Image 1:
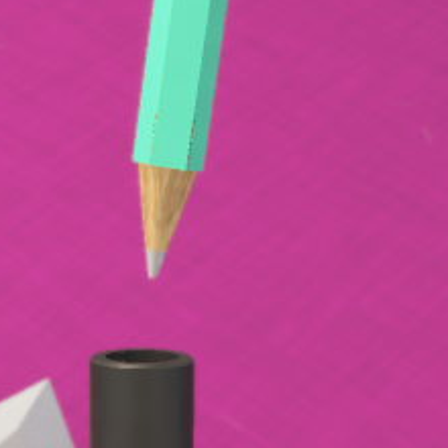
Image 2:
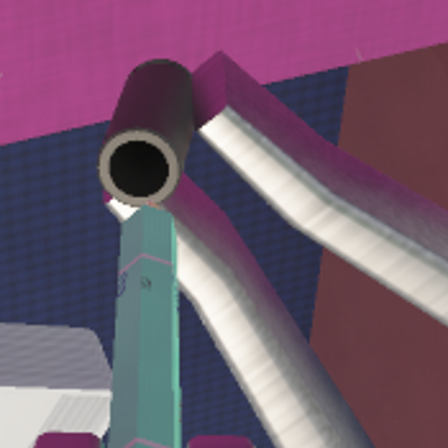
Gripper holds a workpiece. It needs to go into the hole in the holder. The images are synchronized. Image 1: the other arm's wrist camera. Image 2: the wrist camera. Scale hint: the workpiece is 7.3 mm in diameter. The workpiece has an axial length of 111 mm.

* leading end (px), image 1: (152, 277)
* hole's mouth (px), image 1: (142, 356)
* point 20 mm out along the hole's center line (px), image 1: (142, 167)
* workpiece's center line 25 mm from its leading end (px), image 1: (186, 31)
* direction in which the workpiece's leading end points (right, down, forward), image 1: [-0.15, 0.95, 0.27]
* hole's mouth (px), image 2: (138, 169)
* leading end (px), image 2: (150, 203)
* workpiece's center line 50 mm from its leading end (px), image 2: (147, 343)
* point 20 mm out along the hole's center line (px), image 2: (119, 227)
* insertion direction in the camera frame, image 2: [0.07, -0.49, 0.87]
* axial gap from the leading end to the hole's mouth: 9 mm
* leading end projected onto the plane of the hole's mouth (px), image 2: (157, 178)
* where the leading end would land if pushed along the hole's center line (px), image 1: (151, 360)
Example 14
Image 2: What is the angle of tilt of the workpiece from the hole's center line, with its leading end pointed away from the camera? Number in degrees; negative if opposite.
6.4
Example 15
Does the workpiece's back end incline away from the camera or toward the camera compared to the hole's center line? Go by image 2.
toward
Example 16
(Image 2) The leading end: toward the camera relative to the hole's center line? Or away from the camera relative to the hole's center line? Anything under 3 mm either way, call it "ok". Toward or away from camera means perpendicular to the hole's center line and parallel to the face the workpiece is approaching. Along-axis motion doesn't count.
ok
